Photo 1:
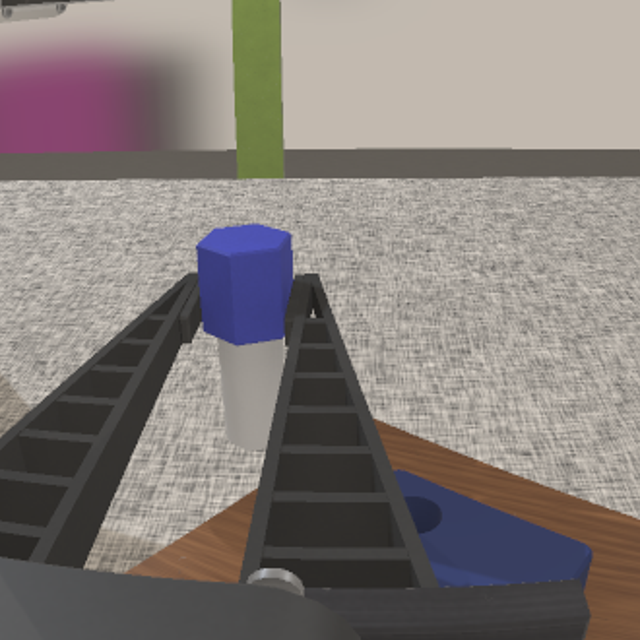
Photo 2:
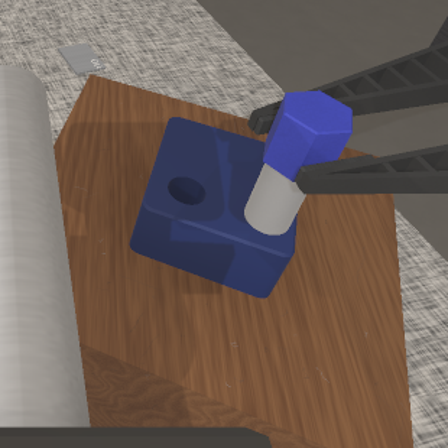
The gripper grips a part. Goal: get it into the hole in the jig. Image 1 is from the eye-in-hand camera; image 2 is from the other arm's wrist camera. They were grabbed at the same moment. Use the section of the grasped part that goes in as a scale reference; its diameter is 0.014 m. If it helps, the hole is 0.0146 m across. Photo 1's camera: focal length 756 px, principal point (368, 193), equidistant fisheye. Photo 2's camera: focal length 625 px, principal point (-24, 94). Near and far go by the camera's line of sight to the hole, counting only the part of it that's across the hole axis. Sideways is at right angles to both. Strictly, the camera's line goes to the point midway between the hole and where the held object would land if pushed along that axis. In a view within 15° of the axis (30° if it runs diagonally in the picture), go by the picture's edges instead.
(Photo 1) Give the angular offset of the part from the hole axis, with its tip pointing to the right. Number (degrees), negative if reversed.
0
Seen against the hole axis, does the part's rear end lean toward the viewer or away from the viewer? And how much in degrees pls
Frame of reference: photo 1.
away, 1°
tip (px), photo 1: (257, 432)
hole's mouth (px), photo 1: (412, 514)
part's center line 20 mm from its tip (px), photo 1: (251, 355)
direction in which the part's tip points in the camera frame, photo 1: [0.00, 0.96, 0.27]
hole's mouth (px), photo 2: (186, 190)
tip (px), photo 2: (266, 217)
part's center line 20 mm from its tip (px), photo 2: (287, 175)
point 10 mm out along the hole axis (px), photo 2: (193, 173)
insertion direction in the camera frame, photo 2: [-0.03, 0.76, 0.65]
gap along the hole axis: 26.6 mm
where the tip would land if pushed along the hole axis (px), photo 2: (241, 265)
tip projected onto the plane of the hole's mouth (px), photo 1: (265, 519)
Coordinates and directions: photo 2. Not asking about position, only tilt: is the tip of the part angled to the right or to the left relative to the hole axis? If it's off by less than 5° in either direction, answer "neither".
neither
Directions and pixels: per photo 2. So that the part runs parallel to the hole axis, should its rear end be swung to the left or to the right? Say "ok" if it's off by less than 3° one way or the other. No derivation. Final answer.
ok
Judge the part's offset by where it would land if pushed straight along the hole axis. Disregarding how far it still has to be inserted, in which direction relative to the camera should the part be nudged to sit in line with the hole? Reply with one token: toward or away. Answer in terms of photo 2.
away
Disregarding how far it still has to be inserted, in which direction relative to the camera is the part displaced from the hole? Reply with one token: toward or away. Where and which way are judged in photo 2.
toward
